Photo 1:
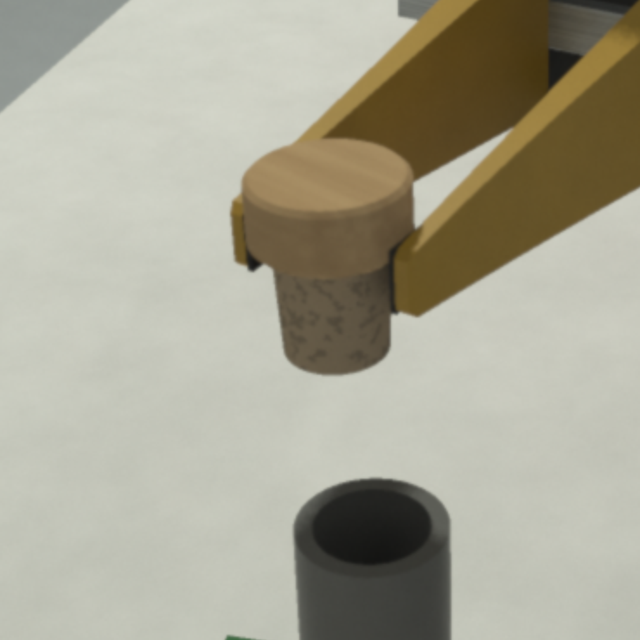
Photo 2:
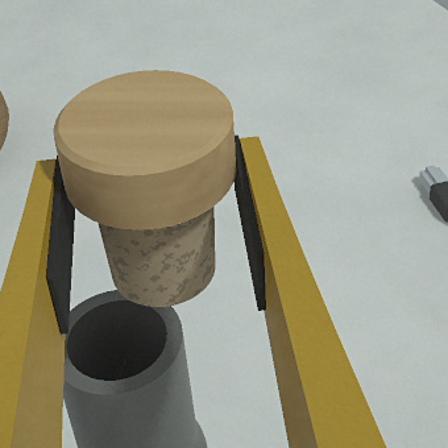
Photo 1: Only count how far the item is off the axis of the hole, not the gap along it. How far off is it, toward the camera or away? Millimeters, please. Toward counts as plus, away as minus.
-15 mm

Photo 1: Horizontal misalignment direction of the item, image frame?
left

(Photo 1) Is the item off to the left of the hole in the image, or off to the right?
It's off to the left.

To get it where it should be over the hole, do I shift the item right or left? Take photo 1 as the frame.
right
